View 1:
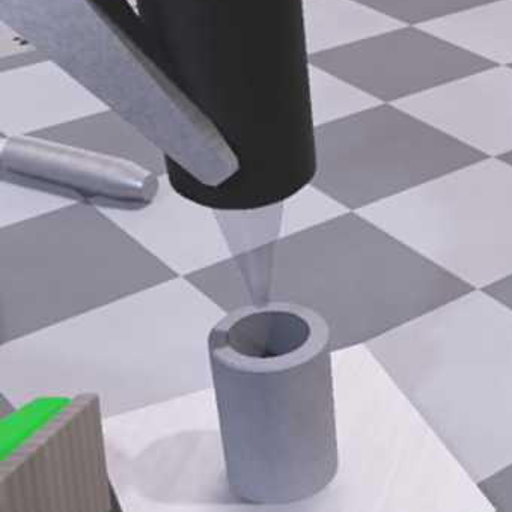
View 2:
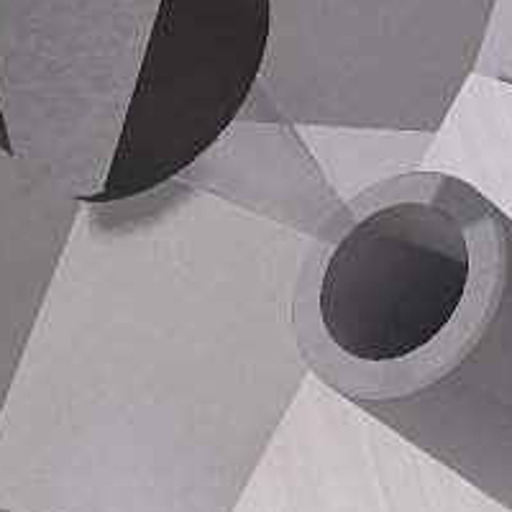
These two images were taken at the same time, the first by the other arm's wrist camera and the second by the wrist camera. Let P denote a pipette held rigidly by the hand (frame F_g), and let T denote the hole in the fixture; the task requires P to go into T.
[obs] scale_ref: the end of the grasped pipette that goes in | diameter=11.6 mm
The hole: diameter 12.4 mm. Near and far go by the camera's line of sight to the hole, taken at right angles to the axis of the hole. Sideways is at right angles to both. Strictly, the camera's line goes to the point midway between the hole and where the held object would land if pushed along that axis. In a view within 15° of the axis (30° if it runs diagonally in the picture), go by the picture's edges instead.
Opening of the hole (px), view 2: (392, 280)
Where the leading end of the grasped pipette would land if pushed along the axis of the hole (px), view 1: (265, 338)

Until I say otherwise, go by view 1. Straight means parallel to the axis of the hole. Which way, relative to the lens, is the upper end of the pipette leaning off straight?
Toward the lens

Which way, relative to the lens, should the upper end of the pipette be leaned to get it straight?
Away from the lens
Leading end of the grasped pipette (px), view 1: (261, 303)
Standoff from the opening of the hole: 6.2 mm

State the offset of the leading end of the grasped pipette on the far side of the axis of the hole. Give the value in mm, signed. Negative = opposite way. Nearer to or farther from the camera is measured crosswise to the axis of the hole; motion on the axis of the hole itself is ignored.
-1.1

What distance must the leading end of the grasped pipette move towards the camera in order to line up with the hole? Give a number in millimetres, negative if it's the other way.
-1.1
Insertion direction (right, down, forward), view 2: [0.63, 0.48, 0.61]
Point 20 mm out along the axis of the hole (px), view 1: (255, 216)
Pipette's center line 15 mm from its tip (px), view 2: (216, 126)
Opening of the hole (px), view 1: (268, 333)

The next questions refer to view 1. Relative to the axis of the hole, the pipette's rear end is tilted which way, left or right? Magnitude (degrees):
1 degree left
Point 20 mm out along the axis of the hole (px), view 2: (234, 158)
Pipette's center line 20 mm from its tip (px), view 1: (245, 185)
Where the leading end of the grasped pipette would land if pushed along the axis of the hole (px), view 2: (388, 266)
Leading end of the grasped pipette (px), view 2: (343, 230)
